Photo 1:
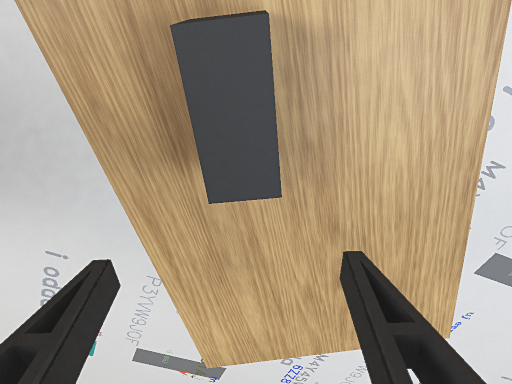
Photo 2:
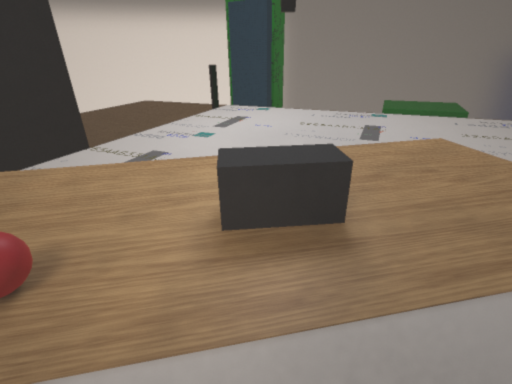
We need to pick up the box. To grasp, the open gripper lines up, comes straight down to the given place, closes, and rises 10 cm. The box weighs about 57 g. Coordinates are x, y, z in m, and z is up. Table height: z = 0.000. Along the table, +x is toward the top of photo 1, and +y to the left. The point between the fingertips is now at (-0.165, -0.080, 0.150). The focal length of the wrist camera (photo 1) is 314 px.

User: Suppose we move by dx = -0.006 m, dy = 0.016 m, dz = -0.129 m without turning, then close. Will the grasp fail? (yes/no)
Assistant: yes
